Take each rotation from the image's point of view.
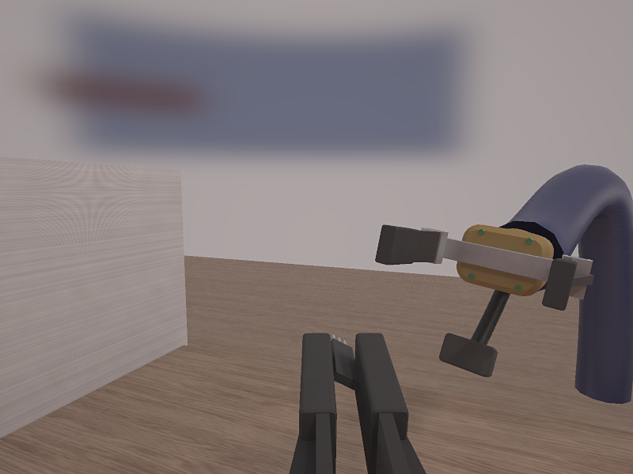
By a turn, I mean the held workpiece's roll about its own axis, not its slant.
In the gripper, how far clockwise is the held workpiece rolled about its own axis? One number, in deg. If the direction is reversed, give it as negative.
28
